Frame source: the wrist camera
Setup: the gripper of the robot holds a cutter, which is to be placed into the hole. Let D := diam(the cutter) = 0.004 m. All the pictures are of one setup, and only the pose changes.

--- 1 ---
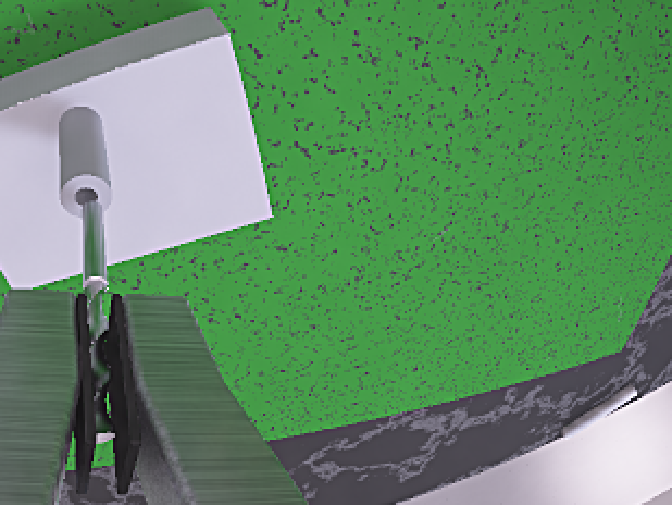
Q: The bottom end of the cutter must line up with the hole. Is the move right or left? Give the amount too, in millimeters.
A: 1.0 mm left
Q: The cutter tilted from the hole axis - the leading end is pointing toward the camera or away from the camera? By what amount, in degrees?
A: 7° away
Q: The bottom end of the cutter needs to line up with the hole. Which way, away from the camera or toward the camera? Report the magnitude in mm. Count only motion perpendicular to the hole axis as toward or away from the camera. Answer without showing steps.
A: 1.2 mm toward
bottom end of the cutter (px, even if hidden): (92, 209)
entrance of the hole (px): (86, 197)
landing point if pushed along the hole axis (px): (91, 201)

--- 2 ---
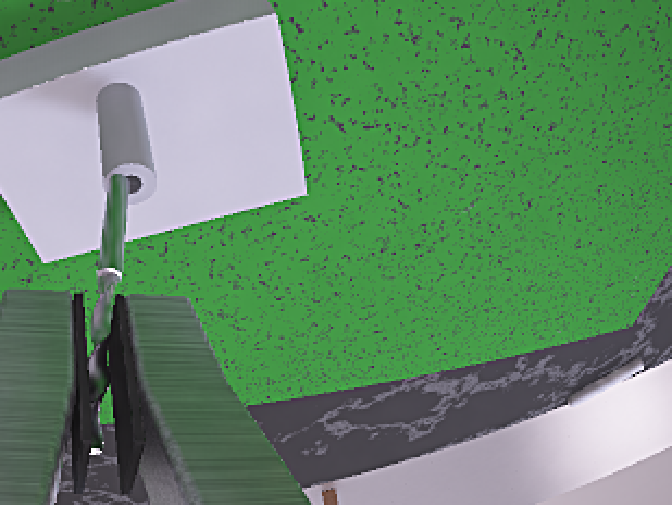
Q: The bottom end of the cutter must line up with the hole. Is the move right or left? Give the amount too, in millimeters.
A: 2.0 mm right
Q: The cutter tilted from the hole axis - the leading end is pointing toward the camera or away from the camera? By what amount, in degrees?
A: 3° away
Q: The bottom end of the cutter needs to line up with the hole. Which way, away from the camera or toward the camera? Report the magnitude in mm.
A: 1.5 mm away
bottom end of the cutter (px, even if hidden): (119, 181)
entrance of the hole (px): (130, 184)
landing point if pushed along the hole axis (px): (119, 180)

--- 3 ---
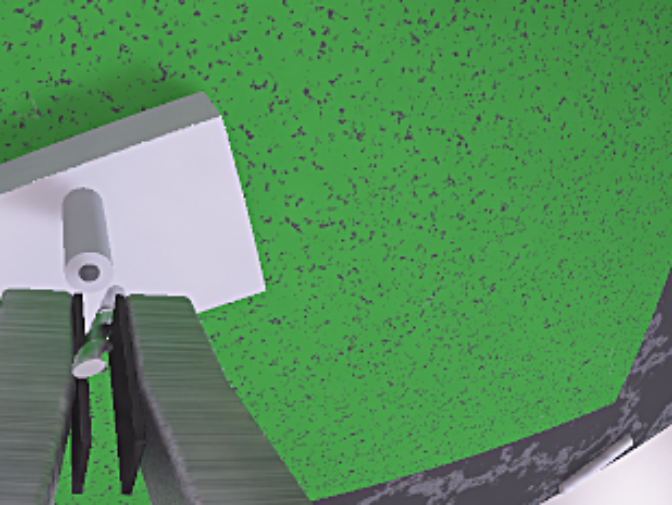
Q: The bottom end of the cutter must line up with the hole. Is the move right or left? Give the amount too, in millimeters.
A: 4.9 mm left
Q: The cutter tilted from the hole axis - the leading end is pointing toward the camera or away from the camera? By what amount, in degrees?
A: 29° away
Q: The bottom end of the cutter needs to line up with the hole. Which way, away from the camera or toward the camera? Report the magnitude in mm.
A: 2.3 mm toward
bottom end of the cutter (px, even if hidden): (116, 295)
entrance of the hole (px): (89, 273)
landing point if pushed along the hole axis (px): (113, 279)

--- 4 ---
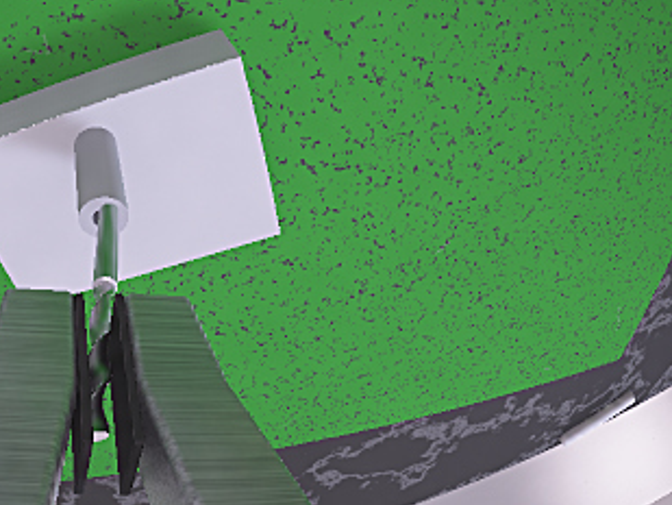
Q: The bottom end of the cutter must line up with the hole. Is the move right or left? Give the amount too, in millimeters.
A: 1.3 mm left
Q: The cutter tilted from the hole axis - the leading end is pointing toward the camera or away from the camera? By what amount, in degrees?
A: 7° away
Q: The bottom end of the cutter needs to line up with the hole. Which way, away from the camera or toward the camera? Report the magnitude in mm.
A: 3.8 mm away
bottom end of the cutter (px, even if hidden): (109, 211)
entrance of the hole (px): (103, 218)
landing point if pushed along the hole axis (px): (108, 201)
